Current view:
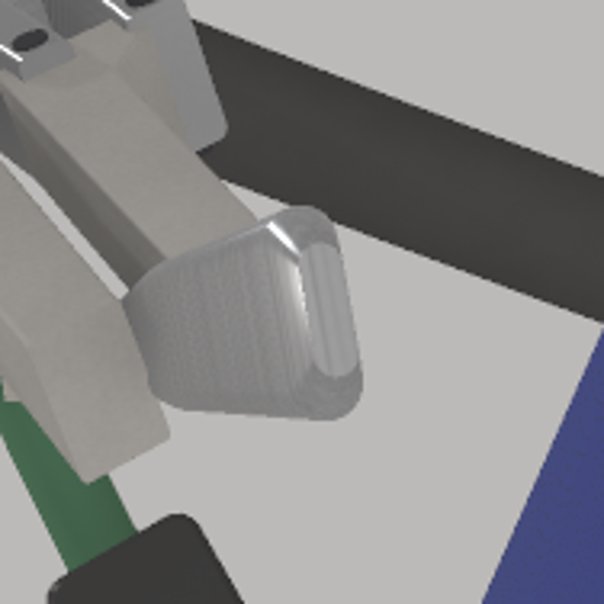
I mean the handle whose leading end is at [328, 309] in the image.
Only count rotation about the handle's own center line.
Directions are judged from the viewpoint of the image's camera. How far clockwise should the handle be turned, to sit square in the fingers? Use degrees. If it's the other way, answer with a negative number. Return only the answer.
-17
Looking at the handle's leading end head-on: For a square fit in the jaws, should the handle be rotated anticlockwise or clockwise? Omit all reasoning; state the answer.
anticlockwise
